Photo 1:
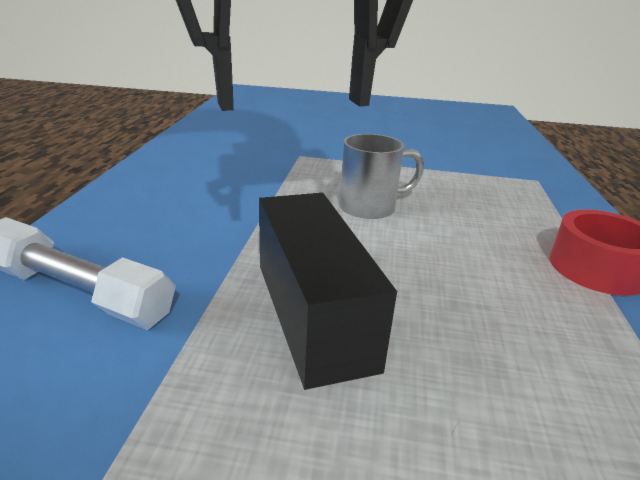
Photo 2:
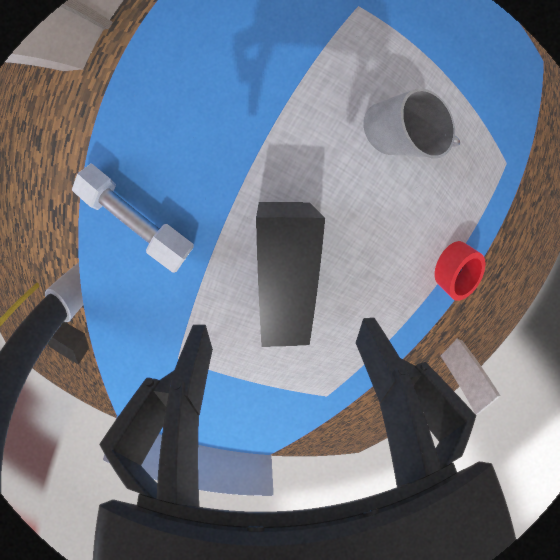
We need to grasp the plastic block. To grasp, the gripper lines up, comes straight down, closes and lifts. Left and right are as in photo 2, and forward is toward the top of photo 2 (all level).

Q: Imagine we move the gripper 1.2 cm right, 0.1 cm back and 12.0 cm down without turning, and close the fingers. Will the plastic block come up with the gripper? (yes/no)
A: yes

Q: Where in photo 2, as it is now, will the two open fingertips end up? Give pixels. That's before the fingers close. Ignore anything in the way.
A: [243, 257] and [330, 256]

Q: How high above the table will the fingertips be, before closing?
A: 5.7 cm
